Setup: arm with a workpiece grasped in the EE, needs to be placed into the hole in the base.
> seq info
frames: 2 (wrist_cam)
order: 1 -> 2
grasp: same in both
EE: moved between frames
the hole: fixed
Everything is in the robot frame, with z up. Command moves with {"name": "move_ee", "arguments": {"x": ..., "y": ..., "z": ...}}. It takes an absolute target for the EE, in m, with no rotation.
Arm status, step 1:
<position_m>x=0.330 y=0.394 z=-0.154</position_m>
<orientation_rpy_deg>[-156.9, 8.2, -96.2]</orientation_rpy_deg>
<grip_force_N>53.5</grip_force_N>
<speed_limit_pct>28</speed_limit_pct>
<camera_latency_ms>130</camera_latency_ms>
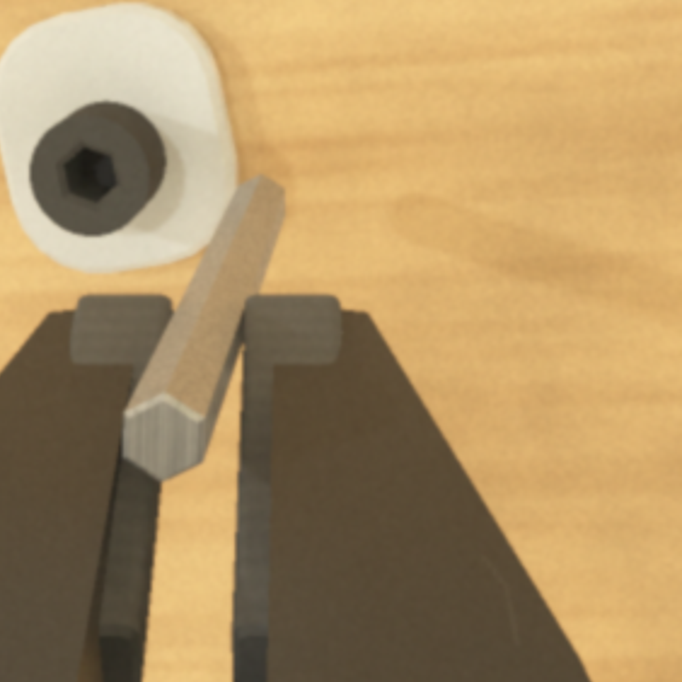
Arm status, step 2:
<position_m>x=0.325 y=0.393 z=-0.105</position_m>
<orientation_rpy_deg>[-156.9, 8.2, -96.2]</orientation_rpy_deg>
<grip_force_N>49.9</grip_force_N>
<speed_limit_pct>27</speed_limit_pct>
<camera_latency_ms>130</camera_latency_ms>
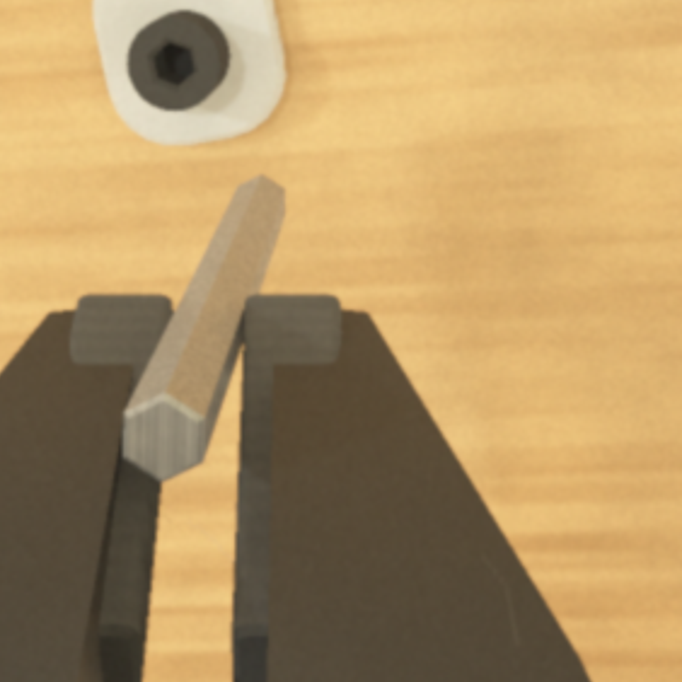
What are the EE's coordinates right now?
x=0.325 y=0.393 z=-0.105

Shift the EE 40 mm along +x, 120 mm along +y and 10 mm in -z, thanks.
{"name": "move_ee", "arguments": {"x": 0.365, "y": 0.513, "z": -0.115}}

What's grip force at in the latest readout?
49.9 N

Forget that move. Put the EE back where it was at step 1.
{"name": "move_ee", "arguments": {"x": 0.330, "y": 0.394, "z": -0.154}}
